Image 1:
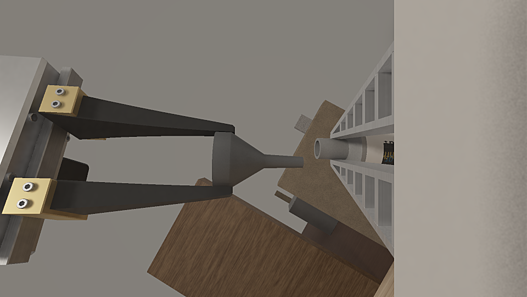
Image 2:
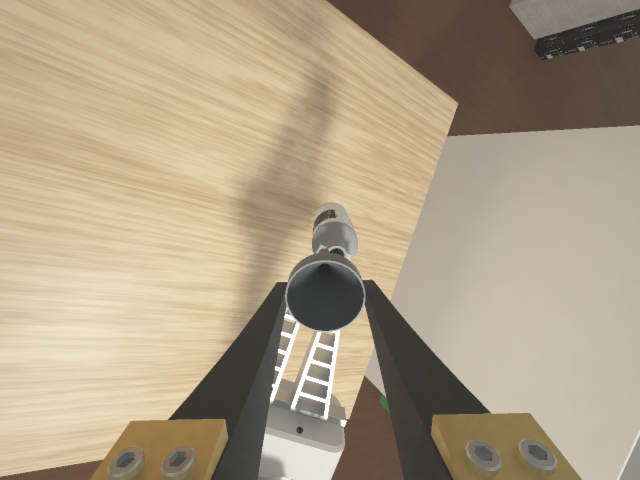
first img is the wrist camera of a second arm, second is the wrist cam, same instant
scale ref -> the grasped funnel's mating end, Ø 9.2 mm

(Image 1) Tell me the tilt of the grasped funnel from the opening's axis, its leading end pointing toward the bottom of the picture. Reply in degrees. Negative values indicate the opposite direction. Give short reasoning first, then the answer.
Leading end at (302, 162)
50 mm back along its center line: (226, 160)
If it were straight, that would be at (226, 160)
The difference has a component of 0.0 px toward the bottom of the picture
At about 1.56 px/mm, that's 0.0 / 1.56 = 0.0 mm
Its back end leans asin(0.0 / 50) = 0° that way
=> 0
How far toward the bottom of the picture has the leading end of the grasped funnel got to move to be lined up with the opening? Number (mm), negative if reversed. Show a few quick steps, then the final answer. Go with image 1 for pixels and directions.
Leading end at (302, 162), opening at (317, 148)
Gap along the axis ≈ 9.3 mm
Pushed straight in, it lands at (315, 162)
Its miss has a component of 14.1 px toward the bottom of the picture
Scale that way ≈ 1.5 px/mm
Offset = 14.1 / 1.5 = 9.4 mm
=> -9.4
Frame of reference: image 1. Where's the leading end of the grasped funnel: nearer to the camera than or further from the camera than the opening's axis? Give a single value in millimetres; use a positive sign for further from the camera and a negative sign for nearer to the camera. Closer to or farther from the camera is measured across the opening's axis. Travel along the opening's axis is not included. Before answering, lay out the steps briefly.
Image 1: leading end at (302, 162), opening at (317, 148)
Image 2: leading end at (324, 253), opening at (336, 255)
Let g be the gap along the axis, d the offset away from image 1's camera, and s the offset downward in image 1
s ≈ 9.4 mm
In image 1 it looks 9.4 mm out along the axis: 0.95 g + 0.31 d - 0.01 s = 9.4
In image 2 it looks -2.3 mm out along the axis: 0.35 g - 0.84 d - 0.41 s = -2.3
Solving: g = 9.3 mm, d = 2.0 mm
=> 2.0
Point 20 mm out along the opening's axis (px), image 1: (287, 147)
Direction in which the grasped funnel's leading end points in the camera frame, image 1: [0.99, 0.03, 0.12]
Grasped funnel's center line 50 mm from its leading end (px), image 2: (325, 290)
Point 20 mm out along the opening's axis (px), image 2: (338, 267)
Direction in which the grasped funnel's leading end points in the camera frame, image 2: [0.00, -0.30, 0.95]
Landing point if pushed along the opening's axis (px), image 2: (324, 248)
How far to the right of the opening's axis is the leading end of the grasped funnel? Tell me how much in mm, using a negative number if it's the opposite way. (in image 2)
-7.9
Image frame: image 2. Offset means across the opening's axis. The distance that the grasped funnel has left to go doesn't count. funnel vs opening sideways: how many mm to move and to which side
7.9 mm, right
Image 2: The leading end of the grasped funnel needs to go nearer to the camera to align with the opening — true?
No
